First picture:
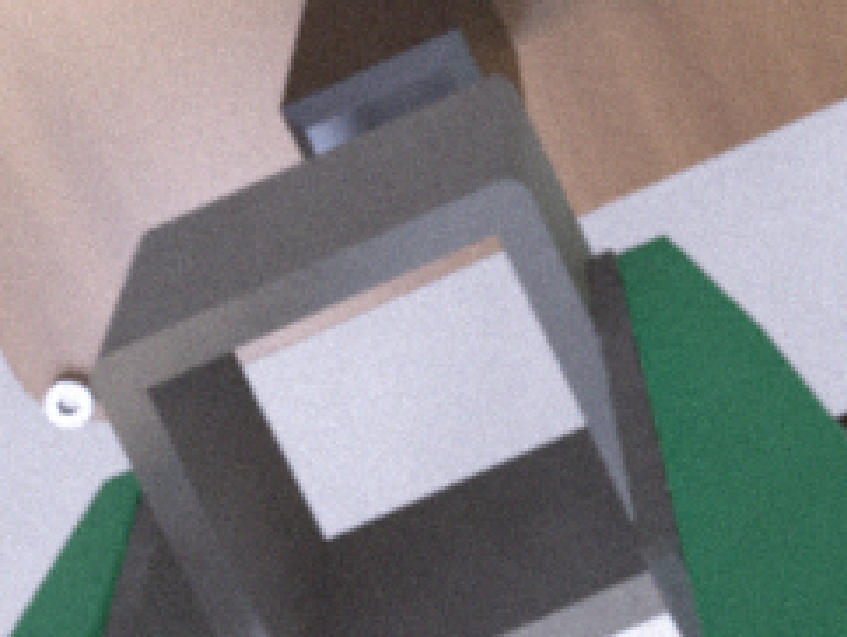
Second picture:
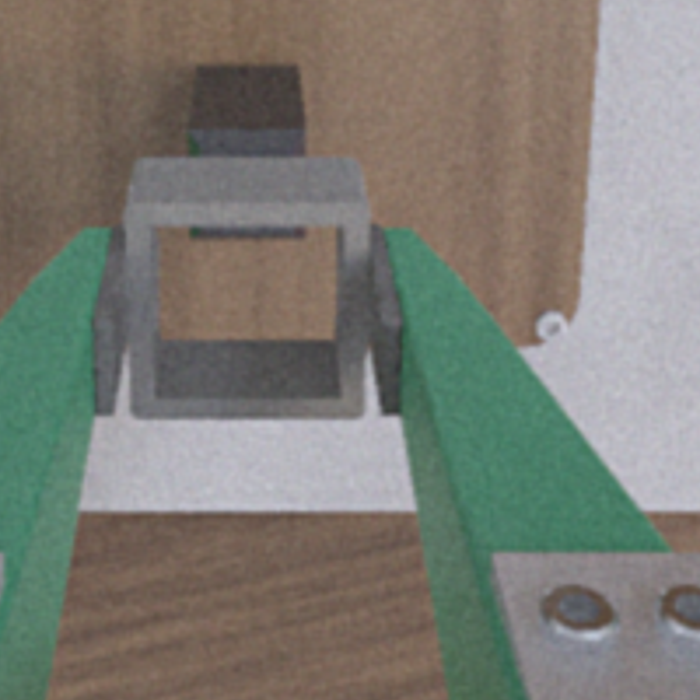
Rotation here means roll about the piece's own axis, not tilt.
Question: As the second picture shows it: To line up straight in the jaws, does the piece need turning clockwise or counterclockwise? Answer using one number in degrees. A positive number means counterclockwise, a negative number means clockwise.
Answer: 0
